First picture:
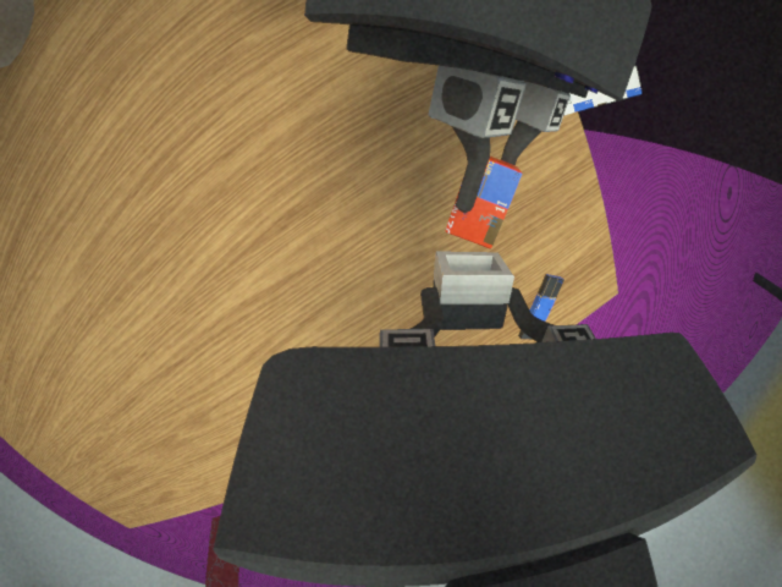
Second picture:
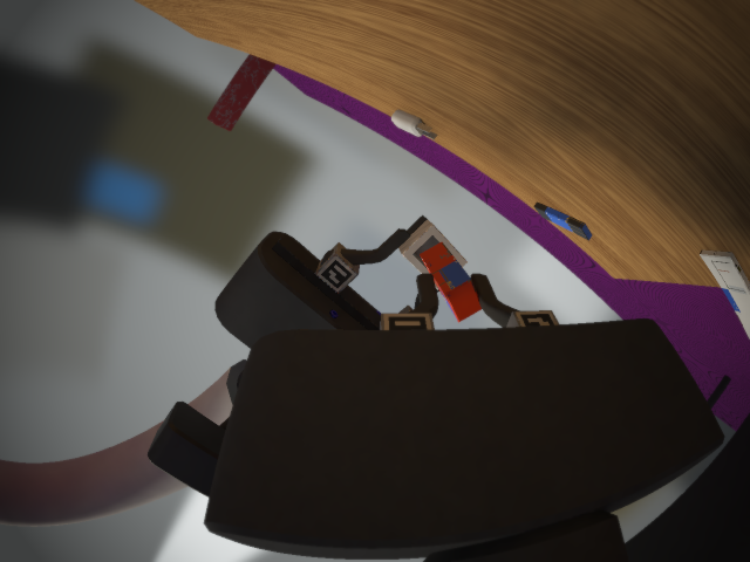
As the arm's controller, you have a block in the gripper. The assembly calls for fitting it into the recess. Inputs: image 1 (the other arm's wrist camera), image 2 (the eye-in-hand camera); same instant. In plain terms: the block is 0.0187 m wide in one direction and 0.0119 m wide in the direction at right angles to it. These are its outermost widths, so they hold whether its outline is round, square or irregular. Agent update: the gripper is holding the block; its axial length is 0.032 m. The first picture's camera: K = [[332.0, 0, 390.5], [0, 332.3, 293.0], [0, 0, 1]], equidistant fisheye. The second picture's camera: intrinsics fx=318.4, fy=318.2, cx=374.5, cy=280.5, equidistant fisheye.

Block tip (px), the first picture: (468, 235)
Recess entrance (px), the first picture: (473, 262)
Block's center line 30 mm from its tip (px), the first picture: (495, 164)
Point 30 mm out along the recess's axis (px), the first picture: (481, 190)
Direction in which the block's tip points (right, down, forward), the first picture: [-0.24, 0.80, 0.55]
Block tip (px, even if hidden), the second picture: (437, 261)
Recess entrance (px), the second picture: (435, 258)
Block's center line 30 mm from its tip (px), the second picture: (463, 300)
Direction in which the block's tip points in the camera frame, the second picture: [-0.20, -0.56, 0.81]
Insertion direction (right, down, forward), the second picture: [-0.06, -0.38, 0.92]
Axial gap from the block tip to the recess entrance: 11.6 mm
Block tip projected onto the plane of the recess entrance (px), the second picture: (431, 254)
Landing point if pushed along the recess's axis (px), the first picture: (465, 262)
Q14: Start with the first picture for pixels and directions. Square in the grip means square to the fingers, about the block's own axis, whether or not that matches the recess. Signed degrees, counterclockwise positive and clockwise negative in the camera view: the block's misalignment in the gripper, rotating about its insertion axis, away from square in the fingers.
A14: 28.8°
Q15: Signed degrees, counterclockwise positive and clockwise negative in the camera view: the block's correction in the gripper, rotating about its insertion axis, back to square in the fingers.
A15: -28.8°
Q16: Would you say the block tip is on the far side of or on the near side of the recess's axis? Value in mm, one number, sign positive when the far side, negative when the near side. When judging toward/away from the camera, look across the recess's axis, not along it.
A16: -0.9
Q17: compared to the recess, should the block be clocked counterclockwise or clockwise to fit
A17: counterclockwise
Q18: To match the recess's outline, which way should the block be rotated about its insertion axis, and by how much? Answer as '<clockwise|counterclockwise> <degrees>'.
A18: counterclockwise 15.1
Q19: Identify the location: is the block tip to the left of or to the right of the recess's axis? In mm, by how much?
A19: Left, 3.2 mm
